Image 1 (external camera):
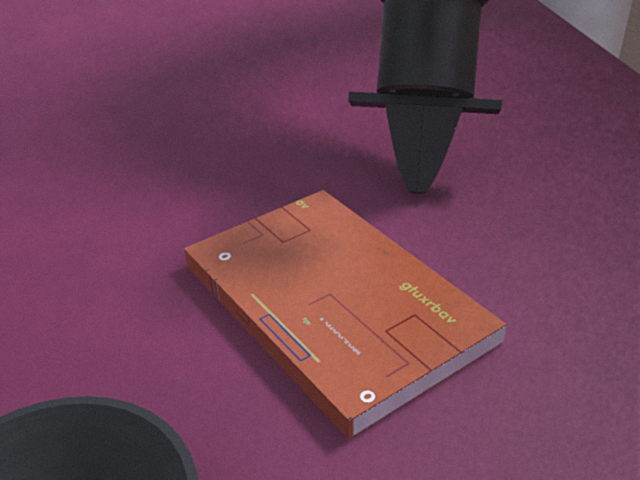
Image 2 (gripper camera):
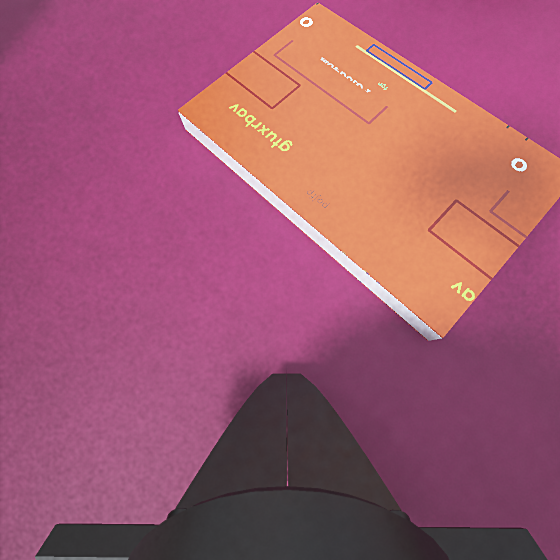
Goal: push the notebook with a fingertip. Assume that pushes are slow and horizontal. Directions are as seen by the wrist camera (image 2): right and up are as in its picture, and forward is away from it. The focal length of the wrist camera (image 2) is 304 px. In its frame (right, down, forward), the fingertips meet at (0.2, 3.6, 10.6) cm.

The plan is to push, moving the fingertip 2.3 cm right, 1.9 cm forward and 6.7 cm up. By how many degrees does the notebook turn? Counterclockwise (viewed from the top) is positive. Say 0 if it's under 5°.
0
